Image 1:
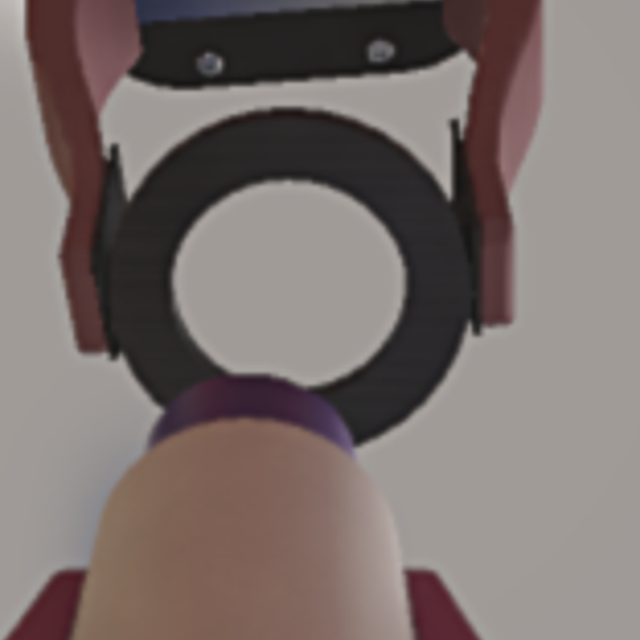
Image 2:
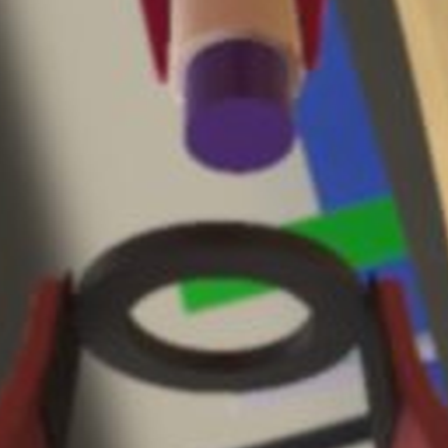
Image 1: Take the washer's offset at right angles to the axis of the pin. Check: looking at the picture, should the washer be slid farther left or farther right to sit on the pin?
Farther left
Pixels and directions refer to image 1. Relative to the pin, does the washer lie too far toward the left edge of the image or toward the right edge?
It lies too far toward the right edge.
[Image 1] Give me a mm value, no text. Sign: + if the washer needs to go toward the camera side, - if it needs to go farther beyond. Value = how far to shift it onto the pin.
-4.6
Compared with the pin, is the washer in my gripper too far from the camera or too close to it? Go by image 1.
It's too close to the camera.
